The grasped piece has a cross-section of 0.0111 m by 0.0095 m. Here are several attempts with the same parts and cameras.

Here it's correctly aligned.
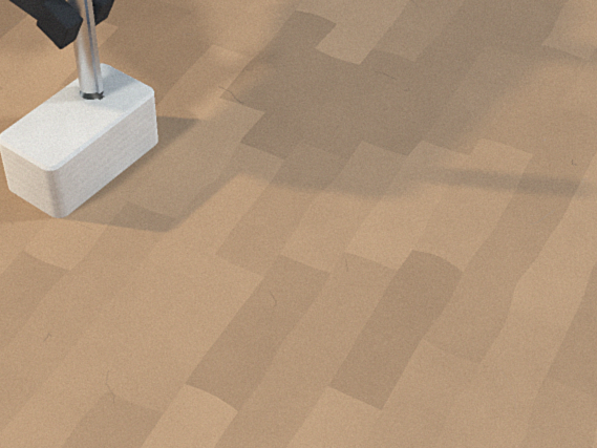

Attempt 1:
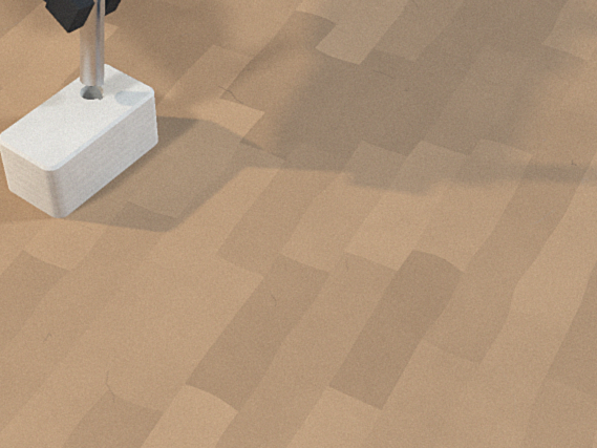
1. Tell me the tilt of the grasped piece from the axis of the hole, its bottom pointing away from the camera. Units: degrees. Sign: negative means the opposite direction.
-6
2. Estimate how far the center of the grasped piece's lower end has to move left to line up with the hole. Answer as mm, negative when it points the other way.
1
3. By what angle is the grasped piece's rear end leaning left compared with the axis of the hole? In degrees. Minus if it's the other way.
-7
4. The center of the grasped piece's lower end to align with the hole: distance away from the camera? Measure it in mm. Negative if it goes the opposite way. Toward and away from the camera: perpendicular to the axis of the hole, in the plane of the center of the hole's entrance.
2
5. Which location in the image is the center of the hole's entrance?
(91, 92)
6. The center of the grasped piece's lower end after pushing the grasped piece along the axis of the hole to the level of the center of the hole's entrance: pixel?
(93, 95)
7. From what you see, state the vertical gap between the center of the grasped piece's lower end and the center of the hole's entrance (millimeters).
8 mm

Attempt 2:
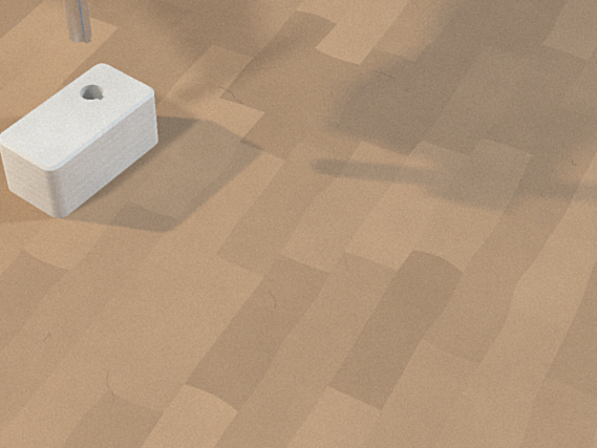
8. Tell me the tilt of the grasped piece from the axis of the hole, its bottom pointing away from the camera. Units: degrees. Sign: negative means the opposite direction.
0
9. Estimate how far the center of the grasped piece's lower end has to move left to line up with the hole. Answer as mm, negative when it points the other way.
-1
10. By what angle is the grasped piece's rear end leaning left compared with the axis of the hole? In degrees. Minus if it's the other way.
0
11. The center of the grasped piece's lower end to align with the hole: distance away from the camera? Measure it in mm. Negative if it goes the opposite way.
1
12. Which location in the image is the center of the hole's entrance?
(91, 92)
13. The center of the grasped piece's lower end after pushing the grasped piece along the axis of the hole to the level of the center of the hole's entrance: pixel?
(88, 93)
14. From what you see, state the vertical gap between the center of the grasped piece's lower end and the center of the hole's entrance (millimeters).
30 mm

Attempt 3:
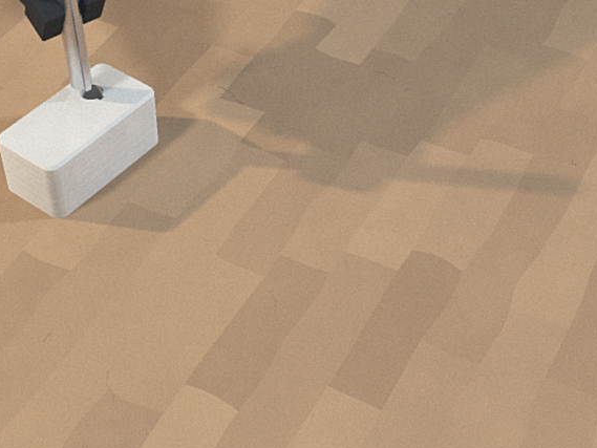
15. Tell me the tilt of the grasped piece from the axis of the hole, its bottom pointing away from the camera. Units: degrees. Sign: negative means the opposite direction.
-1
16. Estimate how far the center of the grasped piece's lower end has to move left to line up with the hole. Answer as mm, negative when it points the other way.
-4
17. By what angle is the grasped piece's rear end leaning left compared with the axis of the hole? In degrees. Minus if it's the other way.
1
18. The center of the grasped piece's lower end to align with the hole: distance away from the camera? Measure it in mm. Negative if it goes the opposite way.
-1
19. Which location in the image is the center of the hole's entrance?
(91, 92)
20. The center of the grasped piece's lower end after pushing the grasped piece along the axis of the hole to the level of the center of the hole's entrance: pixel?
(82, 91)
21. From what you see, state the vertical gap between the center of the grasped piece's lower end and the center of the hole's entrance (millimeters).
4 mm
